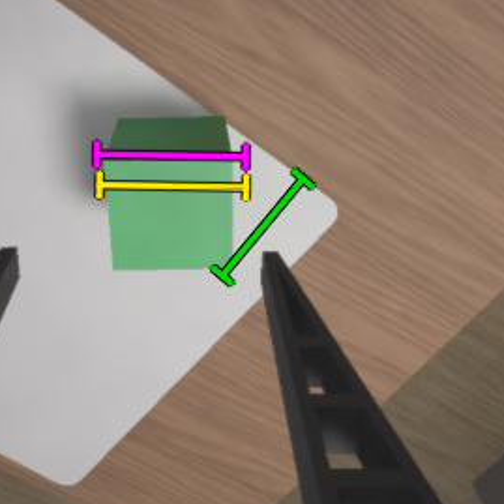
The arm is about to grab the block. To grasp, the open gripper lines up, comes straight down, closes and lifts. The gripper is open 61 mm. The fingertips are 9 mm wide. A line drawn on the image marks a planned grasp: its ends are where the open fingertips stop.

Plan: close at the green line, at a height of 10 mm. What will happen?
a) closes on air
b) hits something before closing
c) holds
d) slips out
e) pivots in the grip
a
